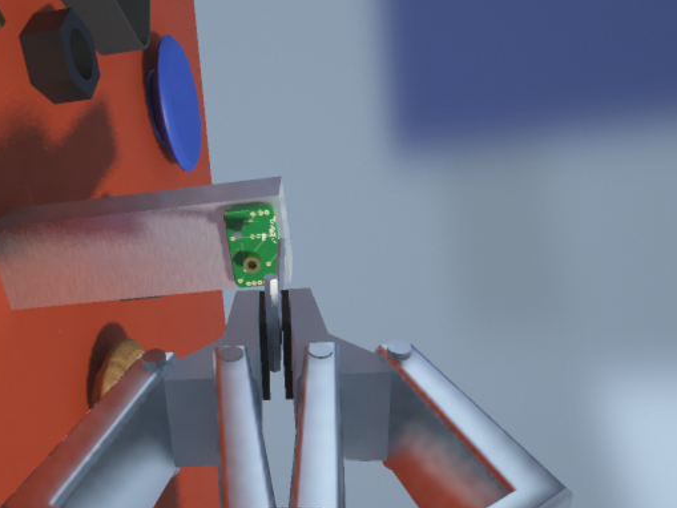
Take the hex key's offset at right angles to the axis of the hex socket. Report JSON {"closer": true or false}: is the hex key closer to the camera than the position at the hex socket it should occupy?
{"closer": true}
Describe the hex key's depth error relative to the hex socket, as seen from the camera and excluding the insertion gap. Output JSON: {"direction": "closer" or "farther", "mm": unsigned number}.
{"direction": "closer", "mm": 15.4}
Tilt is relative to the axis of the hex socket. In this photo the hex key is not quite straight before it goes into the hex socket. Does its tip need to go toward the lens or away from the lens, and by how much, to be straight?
Away from the lens, 2.1°
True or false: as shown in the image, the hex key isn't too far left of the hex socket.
True
